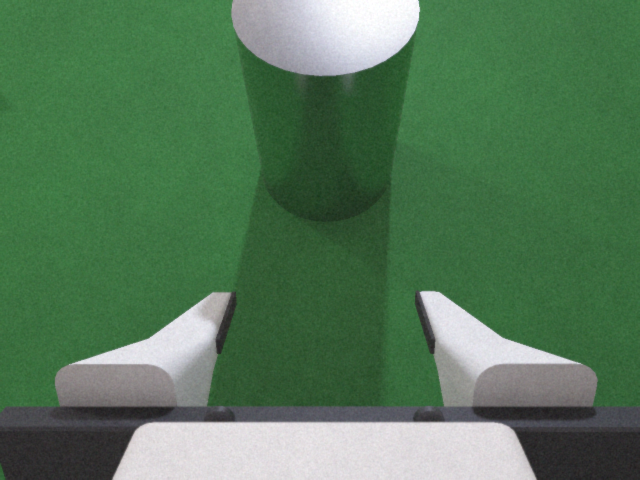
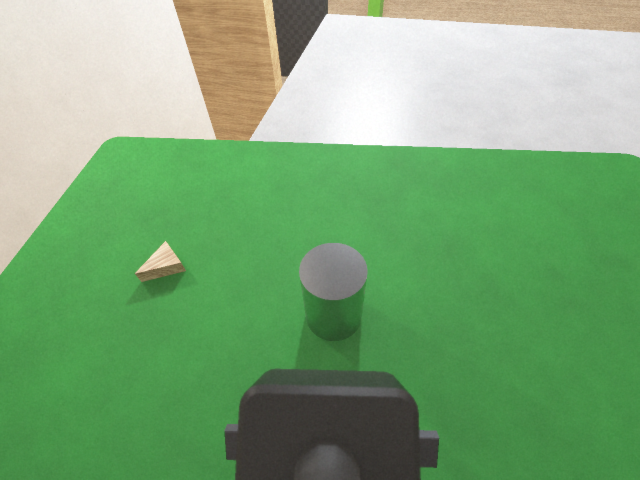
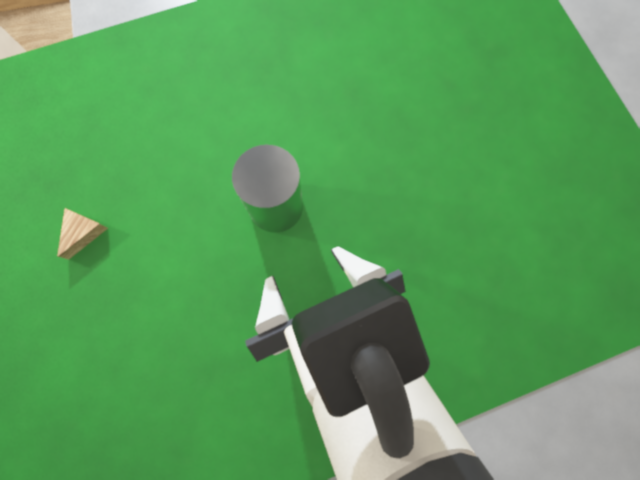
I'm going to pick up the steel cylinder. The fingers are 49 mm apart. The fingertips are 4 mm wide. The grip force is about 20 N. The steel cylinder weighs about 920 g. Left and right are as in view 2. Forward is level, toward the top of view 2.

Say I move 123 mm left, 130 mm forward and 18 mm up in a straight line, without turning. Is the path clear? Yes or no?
No
